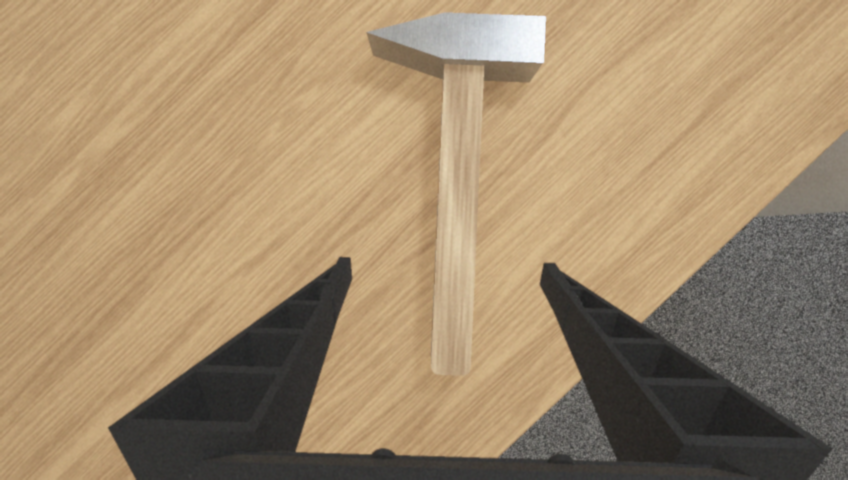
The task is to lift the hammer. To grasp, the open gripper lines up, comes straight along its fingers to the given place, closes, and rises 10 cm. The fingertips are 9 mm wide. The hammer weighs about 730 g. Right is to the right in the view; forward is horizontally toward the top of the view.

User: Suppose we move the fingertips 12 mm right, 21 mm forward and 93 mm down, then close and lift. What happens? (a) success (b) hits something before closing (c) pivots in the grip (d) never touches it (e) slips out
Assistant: c

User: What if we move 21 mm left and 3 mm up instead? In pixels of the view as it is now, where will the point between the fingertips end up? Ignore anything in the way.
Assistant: (400, 271)

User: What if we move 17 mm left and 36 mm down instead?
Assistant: (412, 264)
